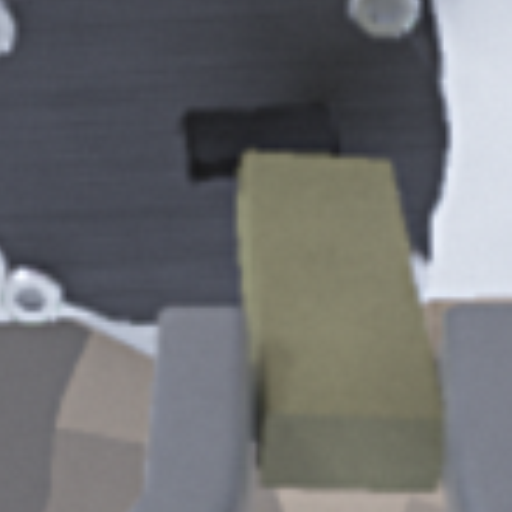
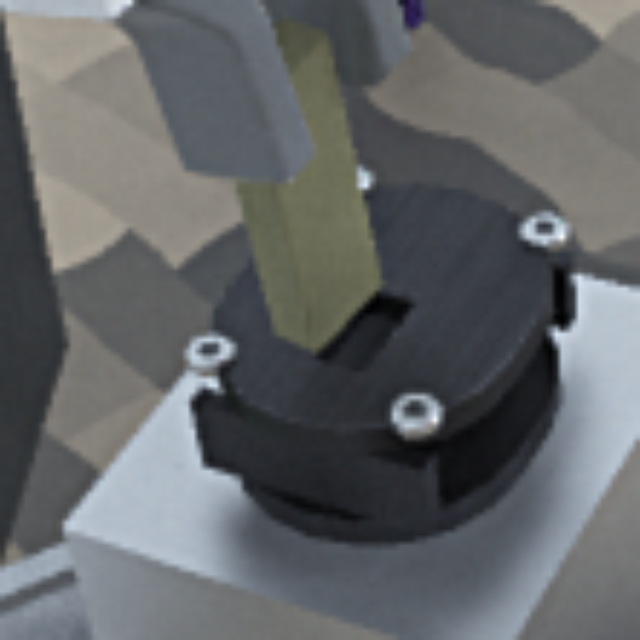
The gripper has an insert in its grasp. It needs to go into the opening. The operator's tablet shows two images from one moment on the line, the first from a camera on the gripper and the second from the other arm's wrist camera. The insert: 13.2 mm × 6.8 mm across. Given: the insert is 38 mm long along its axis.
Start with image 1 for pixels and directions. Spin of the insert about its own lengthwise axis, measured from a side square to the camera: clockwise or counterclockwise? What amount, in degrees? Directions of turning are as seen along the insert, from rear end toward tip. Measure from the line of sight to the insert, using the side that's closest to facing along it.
Clockwise, 14°
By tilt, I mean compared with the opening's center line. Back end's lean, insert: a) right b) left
a
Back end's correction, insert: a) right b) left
b
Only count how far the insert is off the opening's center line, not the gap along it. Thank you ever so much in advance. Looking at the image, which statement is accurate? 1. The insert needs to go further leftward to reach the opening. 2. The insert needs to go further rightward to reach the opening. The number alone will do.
1
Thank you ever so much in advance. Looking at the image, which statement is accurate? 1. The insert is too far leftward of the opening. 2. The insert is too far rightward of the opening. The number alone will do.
2
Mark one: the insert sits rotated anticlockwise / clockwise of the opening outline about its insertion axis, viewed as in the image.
clockwise
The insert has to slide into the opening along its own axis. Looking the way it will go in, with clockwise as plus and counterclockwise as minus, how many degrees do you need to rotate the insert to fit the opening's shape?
-10°
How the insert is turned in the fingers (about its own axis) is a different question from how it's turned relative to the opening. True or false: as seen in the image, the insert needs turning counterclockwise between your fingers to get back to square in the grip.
True
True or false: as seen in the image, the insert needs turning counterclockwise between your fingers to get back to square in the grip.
True
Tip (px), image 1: [313, 190]
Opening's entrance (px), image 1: [260, 145]
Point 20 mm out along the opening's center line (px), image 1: [250, 258]
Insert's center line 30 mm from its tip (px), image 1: [343, 387]
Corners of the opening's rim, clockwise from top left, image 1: [182, 113], [332, 106], [337, 175], [190, 183]
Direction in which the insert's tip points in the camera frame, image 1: [-0.10, -0.56, 0.82]
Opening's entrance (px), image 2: [362, 327]
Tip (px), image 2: [329, 307]
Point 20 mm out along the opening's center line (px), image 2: [344, 199]
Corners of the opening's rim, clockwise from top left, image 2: [363, 285], [414, 299], [362, 370], [310, 355]
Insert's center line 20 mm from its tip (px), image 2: [298, 183]
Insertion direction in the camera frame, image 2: [0.03, 0.78, 0.63]
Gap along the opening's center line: 7.0 mm
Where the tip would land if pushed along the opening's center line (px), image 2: [335, 350]
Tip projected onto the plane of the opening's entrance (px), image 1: [315, 152]
